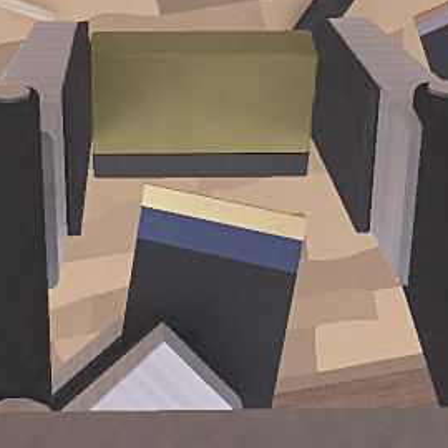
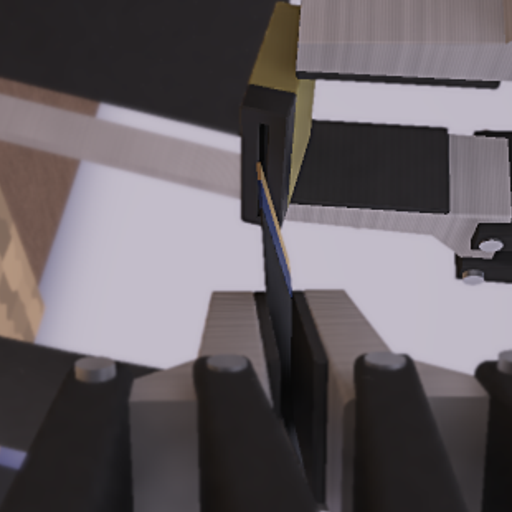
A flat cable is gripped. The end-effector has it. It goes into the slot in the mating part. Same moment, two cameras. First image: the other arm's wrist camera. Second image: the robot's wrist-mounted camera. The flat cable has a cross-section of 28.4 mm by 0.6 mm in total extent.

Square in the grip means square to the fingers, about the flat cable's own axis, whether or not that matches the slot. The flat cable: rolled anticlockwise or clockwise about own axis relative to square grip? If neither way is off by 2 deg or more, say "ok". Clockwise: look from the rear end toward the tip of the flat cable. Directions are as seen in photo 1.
anticlockwise
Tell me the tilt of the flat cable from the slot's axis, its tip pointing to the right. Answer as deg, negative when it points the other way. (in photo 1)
7
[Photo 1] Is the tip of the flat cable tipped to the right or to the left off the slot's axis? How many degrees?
7 deg right
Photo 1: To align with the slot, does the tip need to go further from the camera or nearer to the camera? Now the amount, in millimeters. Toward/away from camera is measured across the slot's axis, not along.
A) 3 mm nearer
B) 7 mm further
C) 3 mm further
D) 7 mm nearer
C
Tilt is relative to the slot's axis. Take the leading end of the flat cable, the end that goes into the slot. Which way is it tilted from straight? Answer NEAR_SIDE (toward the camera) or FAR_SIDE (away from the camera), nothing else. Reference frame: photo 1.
FAR_SIDE
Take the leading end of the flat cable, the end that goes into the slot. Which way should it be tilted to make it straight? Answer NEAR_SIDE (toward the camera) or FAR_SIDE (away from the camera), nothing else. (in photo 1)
NEAR_SIDE
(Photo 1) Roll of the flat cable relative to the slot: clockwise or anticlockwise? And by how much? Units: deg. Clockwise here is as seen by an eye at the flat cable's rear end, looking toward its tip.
14 deg anticlockwise
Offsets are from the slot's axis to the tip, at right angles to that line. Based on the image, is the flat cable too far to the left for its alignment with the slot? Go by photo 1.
No
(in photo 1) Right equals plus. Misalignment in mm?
5 mm
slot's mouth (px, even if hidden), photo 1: (199,164)
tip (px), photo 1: (225,200)
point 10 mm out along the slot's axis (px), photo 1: (197,210)
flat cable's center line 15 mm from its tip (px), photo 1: (211,281)
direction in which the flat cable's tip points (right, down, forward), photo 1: [0.14, -0.97, -0.19]
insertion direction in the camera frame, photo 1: [-0.01, -0.88, -0.48]
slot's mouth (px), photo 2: (262,175)
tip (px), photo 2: (274,215)
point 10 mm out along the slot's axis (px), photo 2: (246,221)
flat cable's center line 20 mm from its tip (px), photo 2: (280,306)
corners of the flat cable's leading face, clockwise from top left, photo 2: (257,165), (260,164), (289,259), (286,260)
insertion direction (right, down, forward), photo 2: [0.30, -0.86, 0.41]
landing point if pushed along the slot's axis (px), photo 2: (281,193)
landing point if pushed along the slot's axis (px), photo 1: (226,177)
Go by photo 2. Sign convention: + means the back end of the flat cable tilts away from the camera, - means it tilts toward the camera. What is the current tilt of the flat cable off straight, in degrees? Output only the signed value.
-12
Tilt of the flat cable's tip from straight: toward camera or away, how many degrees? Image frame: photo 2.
Away, 12°
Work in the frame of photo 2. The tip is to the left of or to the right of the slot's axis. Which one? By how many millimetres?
4 mm right
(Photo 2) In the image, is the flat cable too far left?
No
